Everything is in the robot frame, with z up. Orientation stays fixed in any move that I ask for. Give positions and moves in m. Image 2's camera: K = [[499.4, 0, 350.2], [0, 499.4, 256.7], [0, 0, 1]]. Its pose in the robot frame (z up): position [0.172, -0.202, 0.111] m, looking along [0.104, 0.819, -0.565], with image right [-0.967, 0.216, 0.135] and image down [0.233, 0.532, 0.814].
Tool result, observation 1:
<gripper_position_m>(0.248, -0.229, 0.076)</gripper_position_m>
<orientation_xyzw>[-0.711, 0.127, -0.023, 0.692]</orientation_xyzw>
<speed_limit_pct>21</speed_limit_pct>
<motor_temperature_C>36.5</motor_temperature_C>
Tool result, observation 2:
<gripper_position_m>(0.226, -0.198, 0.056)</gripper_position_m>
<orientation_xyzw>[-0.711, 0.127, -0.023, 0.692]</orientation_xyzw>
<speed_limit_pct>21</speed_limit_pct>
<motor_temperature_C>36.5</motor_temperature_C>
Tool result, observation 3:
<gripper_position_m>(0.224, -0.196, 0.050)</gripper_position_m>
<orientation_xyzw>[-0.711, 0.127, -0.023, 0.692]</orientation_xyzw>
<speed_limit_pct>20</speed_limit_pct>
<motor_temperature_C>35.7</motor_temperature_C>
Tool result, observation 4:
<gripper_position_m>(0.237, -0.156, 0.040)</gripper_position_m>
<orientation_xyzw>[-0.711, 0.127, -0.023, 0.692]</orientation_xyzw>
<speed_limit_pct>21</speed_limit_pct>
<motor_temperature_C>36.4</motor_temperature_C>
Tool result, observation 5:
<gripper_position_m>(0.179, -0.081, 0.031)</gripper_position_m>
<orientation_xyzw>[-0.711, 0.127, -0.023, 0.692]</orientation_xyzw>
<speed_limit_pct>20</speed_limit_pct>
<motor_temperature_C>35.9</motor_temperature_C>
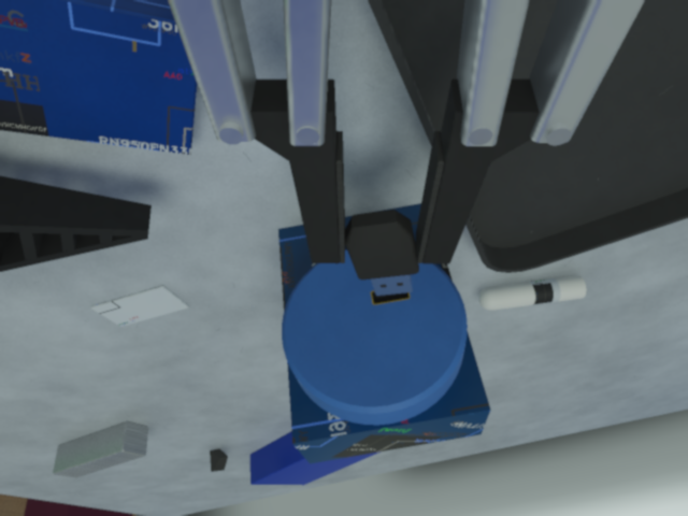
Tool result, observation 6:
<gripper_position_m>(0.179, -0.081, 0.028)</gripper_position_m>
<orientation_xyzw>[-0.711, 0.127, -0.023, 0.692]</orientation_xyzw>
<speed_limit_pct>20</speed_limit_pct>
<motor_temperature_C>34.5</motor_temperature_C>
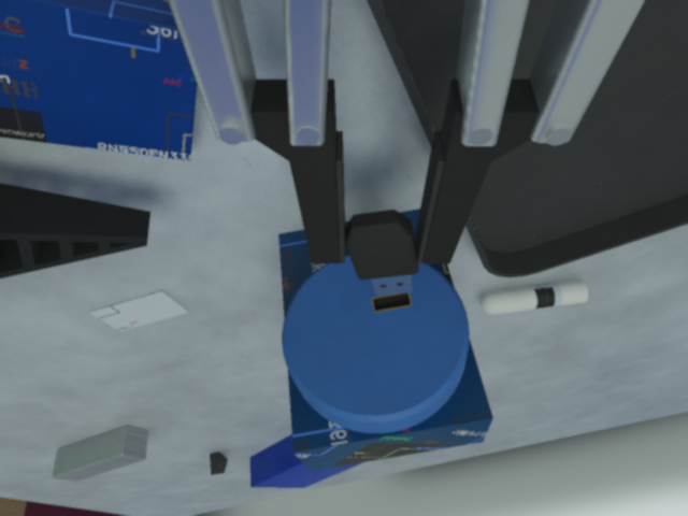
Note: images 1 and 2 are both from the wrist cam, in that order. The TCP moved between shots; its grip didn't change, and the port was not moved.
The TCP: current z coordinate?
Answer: 0.028
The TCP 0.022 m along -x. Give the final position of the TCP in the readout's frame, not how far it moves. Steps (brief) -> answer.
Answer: Now at (0.179, -0.081, 0.028)
Move by (-0.022, 0.000, 0.000)
x: 0.179 - 0.022 = 0.157
y: -0.081 + 0.000 = -0.081
z: 0.028 + 0.000 = 0.028
Final answer: (0.157, -0.081, 0.028)
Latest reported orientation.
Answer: [-0.711, 0.127, -0.023, 0.692]
